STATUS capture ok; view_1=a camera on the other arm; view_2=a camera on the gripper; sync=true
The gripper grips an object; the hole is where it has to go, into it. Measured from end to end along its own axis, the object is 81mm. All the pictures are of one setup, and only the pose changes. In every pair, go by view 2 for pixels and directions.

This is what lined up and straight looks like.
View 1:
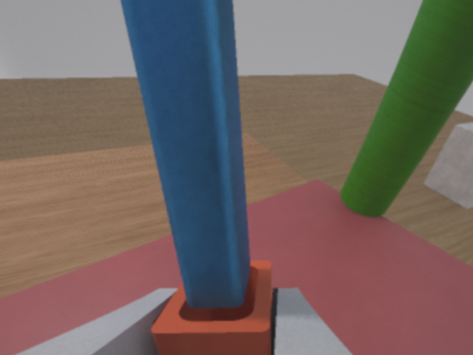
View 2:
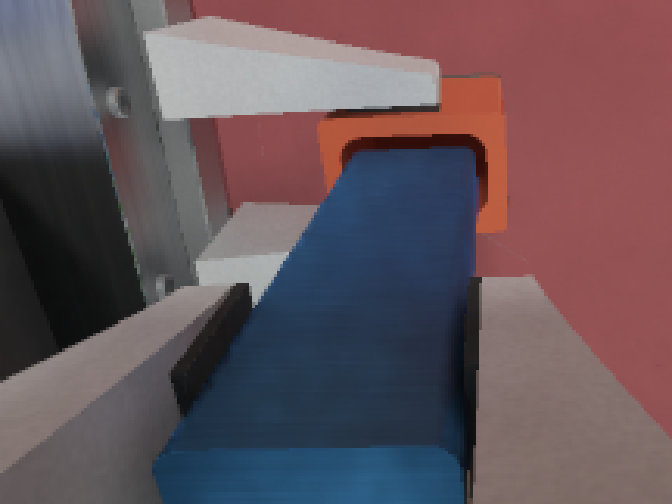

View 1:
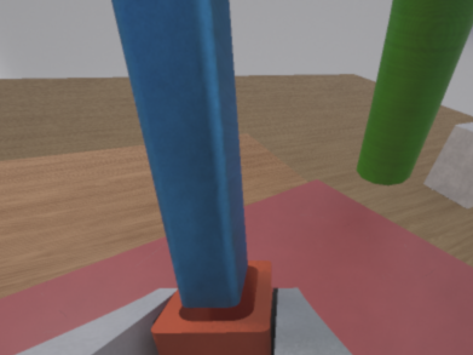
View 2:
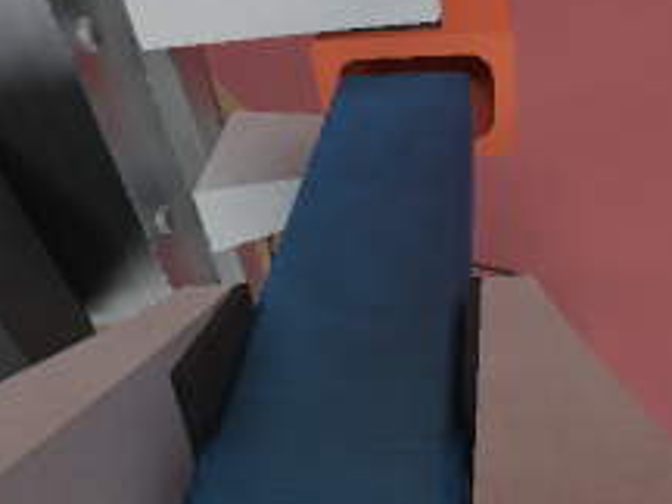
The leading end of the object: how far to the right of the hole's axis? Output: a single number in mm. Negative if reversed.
-2
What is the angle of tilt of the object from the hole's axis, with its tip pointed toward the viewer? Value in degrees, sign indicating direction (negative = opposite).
0
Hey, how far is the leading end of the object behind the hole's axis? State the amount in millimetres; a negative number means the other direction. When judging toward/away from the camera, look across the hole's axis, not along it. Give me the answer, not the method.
0
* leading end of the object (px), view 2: (407, 106)

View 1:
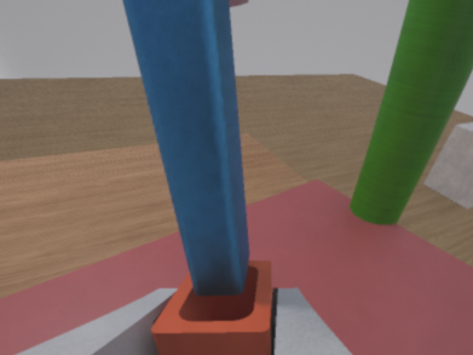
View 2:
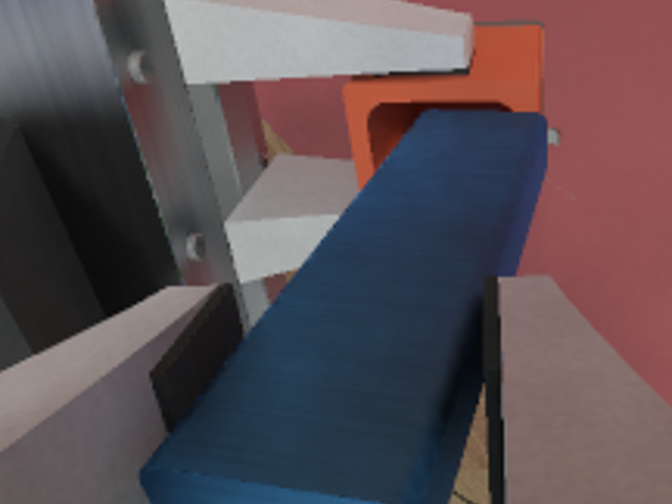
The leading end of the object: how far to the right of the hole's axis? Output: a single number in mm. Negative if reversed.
7
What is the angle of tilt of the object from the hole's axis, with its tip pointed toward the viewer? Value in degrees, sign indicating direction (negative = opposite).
2
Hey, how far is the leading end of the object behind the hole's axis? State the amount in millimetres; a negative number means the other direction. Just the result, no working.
-3
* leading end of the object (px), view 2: (483, 143)

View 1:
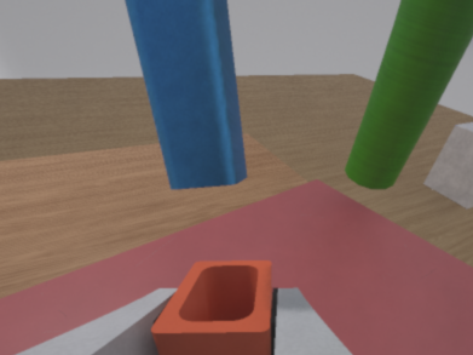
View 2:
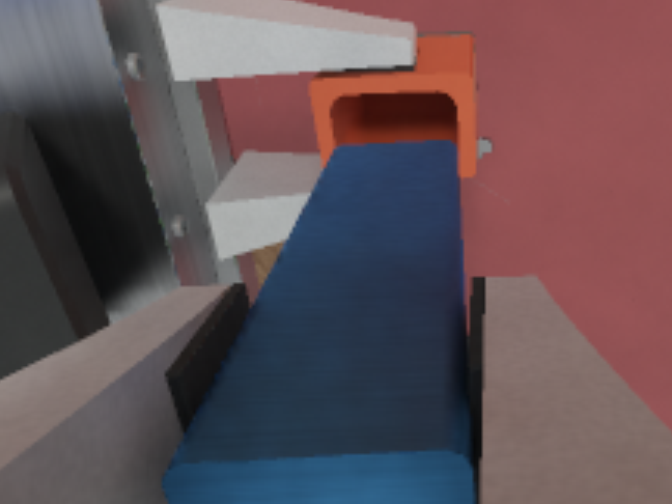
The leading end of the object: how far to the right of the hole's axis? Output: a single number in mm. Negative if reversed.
3
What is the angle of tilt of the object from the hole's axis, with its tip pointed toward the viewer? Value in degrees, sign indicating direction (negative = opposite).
-4
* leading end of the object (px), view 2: (397, 174)
